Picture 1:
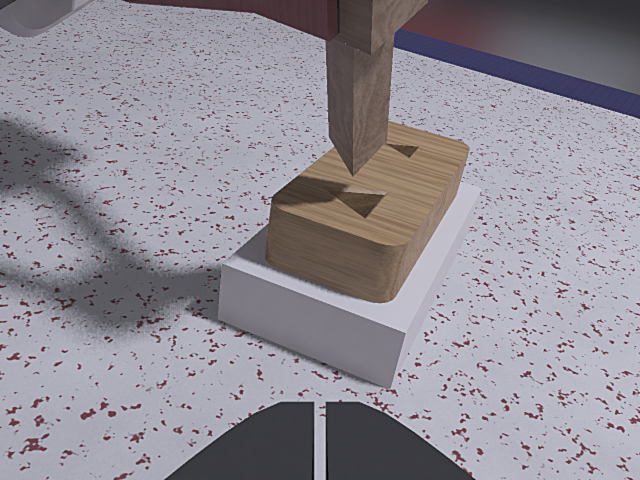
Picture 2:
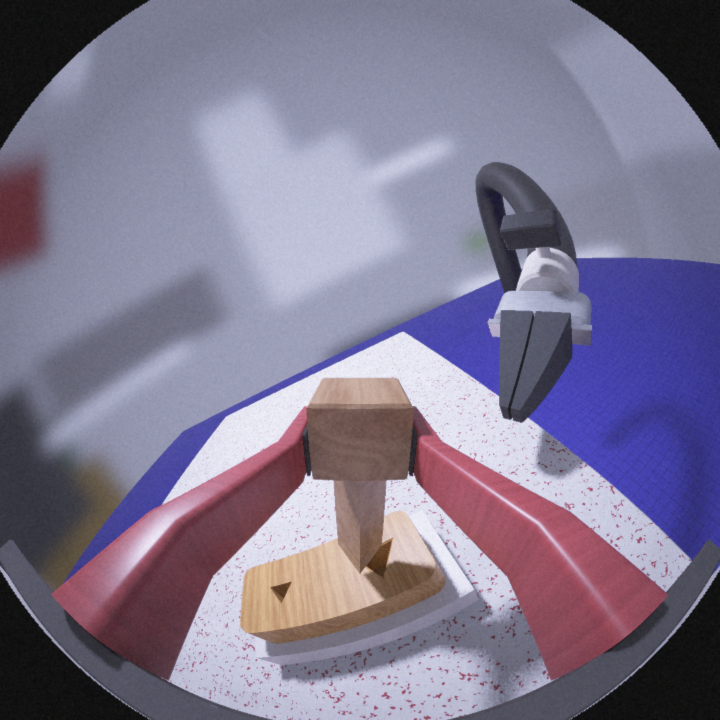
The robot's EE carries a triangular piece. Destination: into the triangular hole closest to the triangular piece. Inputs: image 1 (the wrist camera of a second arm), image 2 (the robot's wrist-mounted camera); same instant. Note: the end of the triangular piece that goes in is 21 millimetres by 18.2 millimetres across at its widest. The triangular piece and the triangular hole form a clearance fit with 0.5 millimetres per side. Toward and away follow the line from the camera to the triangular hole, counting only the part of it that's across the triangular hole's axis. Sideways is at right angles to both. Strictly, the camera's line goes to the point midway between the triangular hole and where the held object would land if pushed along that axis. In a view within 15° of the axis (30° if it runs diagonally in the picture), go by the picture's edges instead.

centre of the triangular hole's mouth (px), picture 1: (358, 198)
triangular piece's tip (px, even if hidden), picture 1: (356, 152)
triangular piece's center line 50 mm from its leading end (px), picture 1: (357, 33)
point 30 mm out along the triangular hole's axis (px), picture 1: (373, 120)
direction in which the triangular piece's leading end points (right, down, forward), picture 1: [0.04, 0.58, 0.81]
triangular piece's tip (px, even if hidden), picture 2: (360, 554)
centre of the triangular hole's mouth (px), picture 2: (375, 557)
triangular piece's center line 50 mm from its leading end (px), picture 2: (360, 473)
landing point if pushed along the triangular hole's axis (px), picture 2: (373, 566)
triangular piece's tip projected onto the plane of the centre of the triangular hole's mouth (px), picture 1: (348, 191)
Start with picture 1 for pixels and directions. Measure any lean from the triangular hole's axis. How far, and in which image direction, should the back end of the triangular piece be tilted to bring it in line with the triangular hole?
7° to the right
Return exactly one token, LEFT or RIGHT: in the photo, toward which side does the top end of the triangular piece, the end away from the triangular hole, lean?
LEFT
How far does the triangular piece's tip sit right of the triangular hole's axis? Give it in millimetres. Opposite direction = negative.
-4.0
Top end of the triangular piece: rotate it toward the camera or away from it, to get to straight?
Away
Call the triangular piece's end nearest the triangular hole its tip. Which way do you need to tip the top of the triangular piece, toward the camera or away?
away
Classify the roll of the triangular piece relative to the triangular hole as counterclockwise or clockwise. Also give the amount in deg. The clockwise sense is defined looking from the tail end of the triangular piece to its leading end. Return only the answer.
clockwise, 13°
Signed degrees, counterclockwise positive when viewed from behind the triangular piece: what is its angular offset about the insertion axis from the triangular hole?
-13
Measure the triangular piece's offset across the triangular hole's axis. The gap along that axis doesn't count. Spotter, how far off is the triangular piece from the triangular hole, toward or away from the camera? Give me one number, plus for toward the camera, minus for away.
-3.9 mm
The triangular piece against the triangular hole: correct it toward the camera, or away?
toward the camera
